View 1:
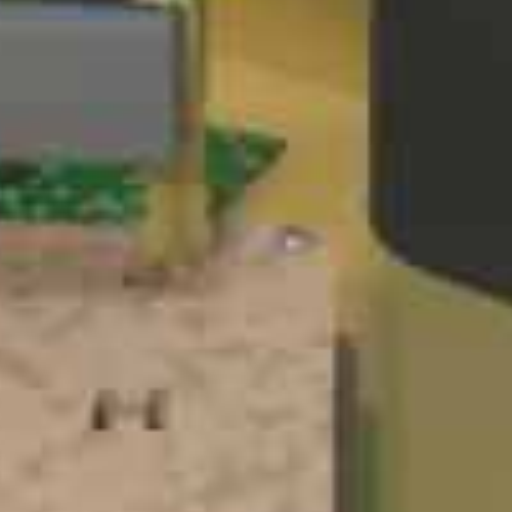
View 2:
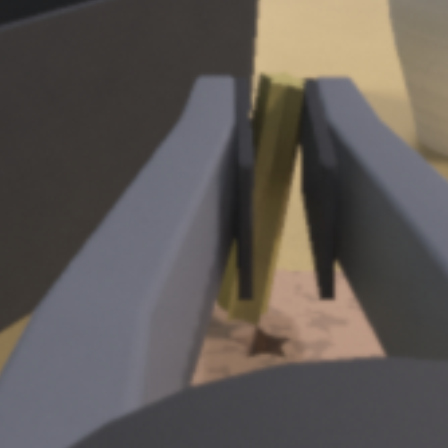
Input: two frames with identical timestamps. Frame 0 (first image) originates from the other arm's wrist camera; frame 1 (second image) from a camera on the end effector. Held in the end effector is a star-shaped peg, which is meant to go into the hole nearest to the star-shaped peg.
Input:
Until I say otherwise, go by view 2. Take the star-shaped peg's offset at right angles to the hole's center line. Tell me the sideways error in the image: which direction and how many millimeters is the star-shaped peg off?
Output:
Left, 3.4 mm
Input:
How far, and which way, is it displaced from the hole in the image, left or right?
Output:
3.4 mm left
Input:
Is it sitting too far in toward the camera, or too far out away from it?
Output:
Too far out away from it
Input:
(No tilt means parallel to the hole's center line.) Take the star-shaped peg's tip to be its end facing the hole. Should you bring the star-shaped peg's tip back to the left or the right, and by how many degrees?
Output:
The right, 6°
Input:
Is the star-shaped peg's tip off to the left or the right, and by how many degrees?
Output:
The left, 6°
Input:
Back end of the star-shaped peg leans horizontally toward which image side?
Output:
Right
